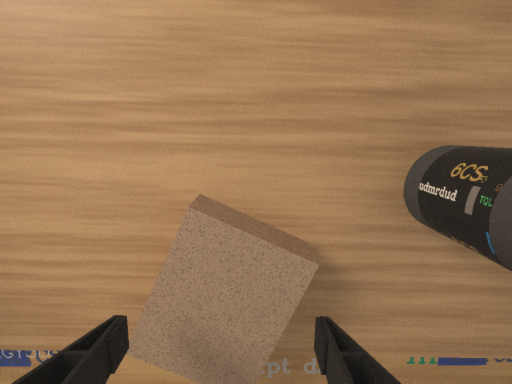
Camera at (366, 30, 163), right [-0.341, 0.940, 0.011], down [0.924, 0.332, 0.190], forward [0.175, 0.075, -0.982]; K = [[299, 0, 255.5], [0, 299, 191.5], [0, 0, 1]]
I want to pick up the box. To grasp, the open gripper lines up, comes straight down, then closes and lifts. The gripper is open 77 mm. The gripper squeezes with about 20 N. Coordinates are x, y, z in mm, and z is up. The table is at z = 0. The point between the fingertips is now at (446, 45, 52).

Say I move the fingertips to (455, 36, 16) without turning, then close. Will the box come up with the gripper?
No
